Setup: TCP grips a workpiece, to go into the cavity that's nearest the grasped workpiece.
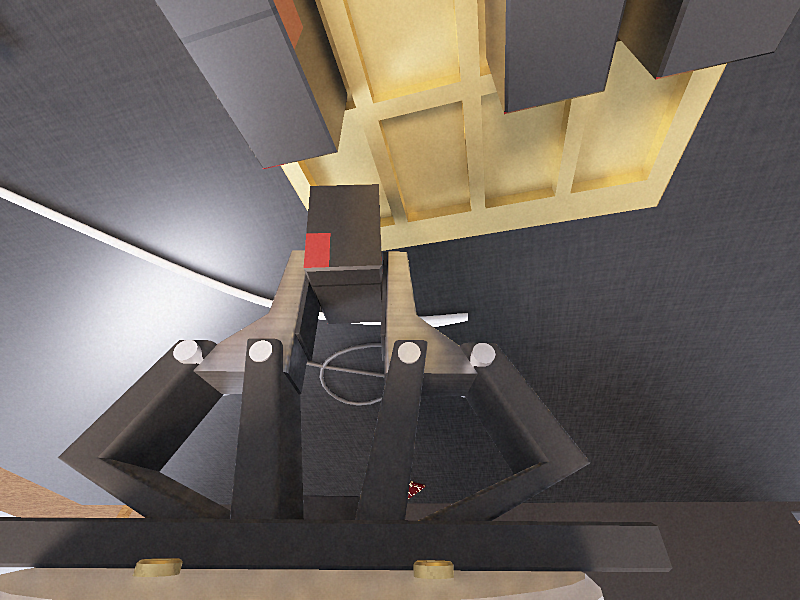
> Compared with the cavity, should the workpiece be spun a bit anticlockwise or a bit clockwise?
anticlockwise
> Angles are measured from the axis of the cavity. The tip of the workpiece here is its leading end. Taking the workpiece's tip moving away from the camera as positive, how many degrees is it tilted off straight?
-7°
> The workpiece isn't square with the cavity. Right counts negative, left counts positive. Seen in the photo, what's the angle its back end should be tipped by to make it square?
5°
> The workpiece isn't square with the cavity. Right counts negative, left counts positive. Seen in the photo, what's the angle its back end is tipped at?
-5°
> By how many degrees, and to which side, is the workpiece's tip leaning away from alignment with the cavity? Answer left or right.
5 degrees, left
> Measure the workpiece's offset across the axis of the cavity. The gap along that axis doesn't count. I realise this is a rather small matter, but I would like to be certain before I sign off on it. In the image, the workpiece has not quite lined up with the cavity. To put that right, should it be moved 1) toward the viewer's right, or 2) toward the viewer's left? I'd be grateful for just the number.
2
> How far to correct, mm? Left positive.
2 mm
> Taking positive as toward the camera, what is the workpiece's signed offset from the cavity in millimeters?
-4 mm
